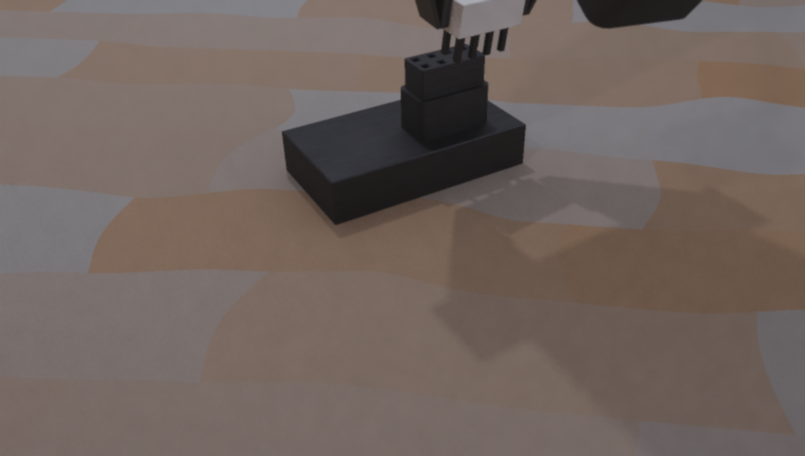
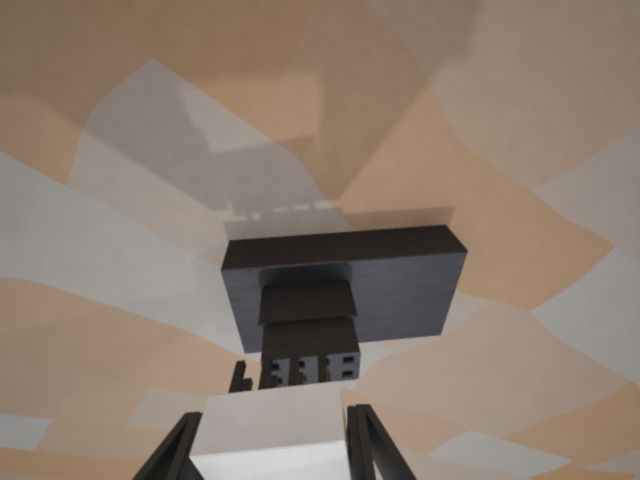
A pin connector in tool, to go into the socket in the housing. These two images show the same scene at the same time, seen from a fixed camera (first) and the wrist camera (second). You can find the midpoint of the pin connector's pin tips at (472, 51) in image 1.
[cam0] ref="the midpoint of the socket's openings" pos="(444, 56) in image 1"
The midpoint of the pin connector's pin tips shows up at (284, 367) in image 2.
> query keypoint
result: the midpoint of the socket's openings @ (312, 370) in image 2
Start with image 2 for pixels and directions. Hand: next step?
Swing the pin connector's tail end 4° right and 6° to the far side, pivoting on its leading end. Turn it 6° clockwise, as seen from its tail end. Shift the pin connector 8.7 mm right and 8.4 mm to the far side. Then push it straight in.

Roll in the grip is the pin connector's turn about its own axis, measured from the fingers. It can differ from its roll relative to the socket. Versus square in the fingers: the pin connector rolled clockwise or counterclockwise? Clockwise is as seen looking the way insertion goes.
Counterclockwise
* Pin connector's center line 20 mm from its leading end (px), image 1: (479, 5)
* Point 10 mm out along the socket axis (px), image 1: (445, 34)
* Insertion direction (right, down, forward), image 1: [0.02, 0.82, 0.57]
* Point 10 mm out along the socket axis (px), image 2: (314, 402)
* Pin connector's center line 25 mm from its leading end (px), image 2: (275, 463)
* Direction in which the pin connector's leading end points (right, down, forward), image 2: [-0.03, -0.48, 0.88]
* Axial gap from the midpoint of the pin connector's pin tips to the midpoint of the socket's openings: 3.4 mm
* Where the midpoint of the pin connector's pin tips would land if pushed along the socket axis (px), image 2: (284, 357)
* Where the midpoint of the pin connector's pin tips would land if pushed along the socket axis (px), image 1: (472, 59)

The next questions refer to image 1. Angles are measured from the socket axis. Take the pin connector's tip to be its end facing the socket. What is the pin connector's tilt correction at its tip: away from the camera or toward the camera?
The tip needs 3° toward the camera.
